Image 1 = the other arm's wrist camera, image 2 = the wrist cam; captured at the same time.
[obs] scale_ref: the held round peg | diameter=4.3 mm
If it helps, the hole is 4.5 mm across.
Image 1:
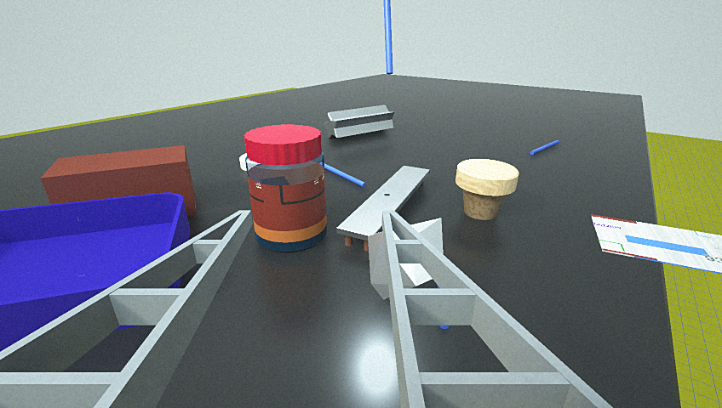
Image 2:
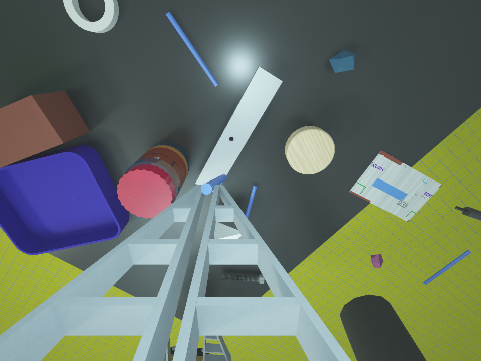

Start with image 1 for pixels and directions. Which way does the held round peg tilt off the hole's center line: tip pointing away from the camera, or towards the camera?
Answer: towards
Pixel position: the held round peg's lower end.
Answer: [389, 73]
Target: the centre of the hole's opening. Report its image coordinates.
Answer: [387, 194]
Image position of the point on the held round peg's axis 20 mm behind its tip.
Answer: [388, 40]
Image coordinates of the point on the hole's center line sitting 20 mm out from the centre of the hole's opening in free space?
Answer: [388, 169]
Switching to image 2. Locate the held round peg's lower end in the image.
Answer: [223, 177]
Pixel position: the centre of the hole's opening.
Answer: [231, 139]
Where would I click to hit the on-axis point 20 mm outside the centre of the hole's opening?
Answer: [230, 145]
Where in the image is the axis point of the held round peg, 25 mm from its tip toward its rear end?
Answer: [219, 180]
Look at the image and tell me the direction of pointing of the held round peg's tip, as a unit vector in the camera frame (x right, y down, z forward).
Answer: [0.03, -0.08, 1.00]
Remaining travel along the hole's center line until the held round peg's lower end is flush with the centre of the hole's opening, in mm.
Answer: 86.3 mm
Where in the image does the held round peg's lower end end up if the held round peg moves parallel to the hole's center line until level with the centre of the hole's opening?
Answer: [229, 141]
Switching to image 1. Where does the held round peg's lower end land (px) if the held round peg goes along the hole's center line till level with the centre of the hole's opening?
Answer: [384, 195]
